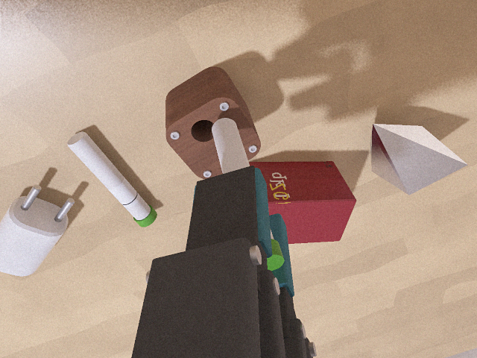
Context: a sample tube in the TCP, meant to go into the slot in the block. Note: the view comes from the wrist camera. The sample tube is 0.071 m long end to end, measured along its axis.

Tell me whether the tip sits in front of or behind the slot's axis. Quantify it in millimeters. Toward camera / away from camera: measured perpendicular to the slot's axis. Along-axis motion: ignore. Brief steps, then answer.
Tip at x=223, y=126, slot at x=203, y=131
Gap along the axis ≈ 4.5 mm
Pushed straight in, it lands at x=222, y=121
Its miss has a component of 5.5 px toward the viewer
Scale that way ≈ 1.84 px/mm
Offset = 5.5 / 1.84 = 3.0 mm
Answer: 3.0 mm in front
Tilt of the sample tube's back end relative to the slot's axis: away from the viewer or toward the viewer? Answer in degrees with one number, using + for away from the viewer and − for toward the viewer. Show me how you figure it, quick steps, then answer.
If it were straight, the sample tube would be seen about 32° from end-on
It's seen about 42° from end-on
Its back end leans 42 - 32 = 10° away from the viewer, so its tip points toward the viewer
Answer: 10
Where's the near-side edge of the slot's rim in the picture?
x=201, y=120
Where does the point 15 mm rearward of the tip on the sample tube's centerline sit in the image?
x=230, y=149
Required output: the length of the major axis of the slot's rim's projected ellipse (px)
26
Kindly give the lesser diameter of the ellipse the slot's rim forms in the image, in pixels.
22
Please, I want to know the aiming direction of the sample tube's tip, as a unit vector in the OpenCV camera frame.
[-0.22, -0.74, 0.63]
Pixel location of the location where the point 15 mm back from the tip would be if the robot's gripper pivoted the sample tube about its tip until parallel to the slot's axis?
x=228, y=145
